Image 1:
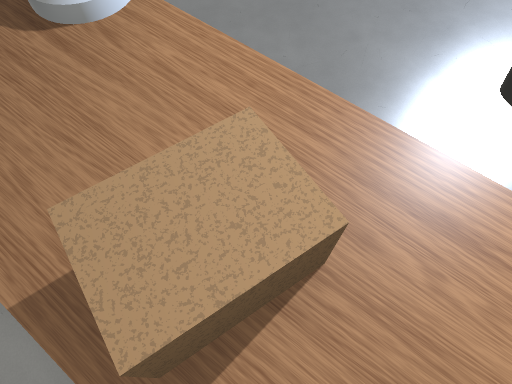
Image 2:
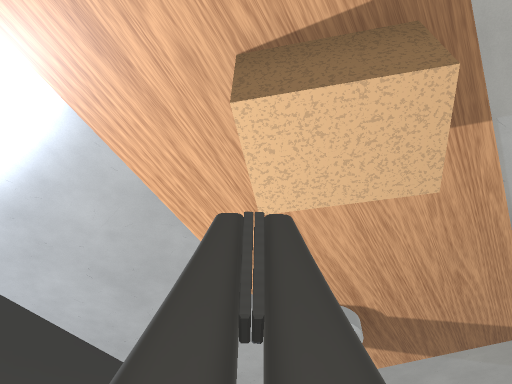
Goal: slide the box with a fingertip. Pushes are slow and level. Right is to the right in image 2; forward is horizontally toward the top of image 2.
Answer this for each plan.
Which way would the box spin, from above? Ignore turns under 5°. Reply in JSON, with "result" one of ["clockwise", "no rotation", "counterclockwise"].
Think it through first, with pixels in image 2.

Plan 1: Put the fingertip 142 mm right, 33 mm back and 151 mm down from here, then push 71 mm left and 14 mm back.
Center of mass: (335, 122)
Path: (508, 75) to (377, 96)
Looking along the push, its line passes 1 mm right of the center of mass.
That leaves almost no lever to turn it.
Answer: {"result": "no rotation"}
